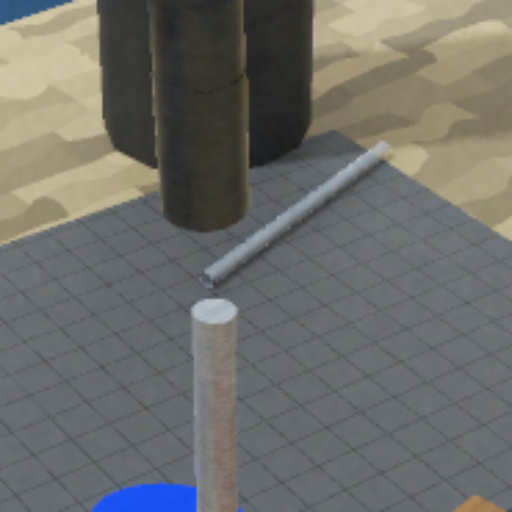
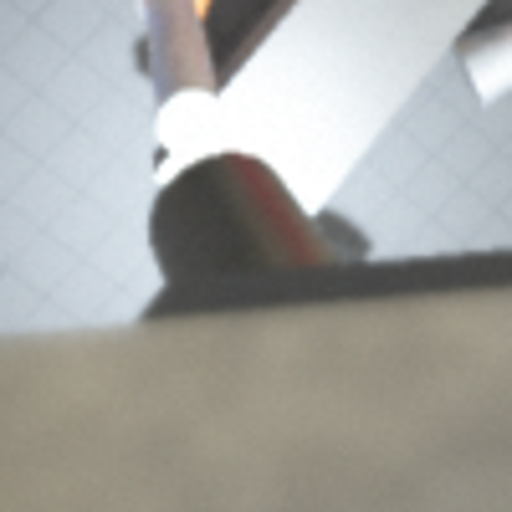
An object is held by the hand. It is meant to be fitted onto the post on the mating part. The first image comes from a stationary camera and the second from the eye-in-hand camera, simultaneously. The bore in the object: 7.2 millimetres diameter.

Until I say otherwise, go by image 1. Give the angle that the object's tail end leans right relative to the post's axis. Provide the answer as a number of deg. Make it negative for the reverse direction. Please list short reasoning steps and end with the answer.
Leading end at (205, 204)
30 mm back along its center line: (197, 29)
If it were straight, that would be at (202, 12)
The difference has a component of 5.1 px left
At about 7.52 px/mm, that's 5.1 / 7.52 = 0.7 mm
Its tail end leans asin(0.7 / 30) = 1° that way, so its leading end points right
=> -1
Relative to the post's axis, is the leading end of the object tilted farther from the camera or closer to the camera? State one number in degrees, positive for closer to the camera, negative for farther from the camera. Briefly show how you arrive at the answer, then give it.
If it were straight, the object would be seen about 59° from end-on
It's seen about 51° from end-on
Its tail end leans 59 - 51 = 8° closer to the camera, so its leading end points farther from the camera
=> -8
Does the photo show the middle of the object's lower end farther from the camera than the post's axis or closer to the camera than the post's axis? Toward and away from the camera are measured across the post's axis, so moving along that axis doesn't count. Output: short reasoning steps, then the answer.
Image 1: leading end at (205, 204), post at (214, 310)
Image 2: leading end at (220, 216), post at (191, 123)
Let g be the gap along the axis, d the offset away from image 1's camera, and s the offset to the right in image 1
s ≈ -1.0 mm
In image 1 it looks 15.2 mm out along the axis: 0.83 g + 0.56 d = 15.2
In image 2 it looks 1.0 mm across the axis (right is positive): -1.0 d - 0.06 s = 1.0
Solving: g = 18.9 mm, d = -0.9 mm
=> Closer
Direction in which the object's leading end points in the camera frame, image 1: [0.03, 0.75, 0.66]
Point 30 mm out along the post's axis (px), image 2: (218, 273)
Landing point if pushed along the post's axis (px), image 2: (202, 130)
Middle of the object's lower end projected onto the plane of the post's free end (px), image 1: (207, 314)
